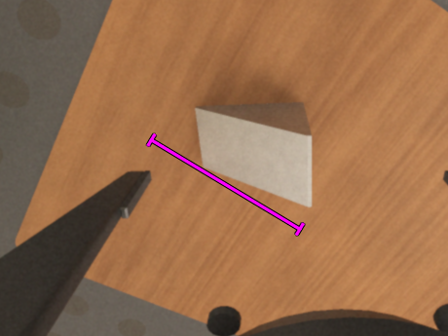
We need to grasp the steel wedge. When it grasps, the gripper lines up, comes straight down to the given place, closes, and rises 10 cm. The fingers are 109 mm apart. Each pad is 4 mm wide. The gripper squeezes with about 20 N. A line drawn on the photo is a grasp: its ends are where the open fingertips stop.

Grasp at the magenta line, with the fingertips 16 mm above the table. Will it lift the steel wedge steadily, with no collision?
No
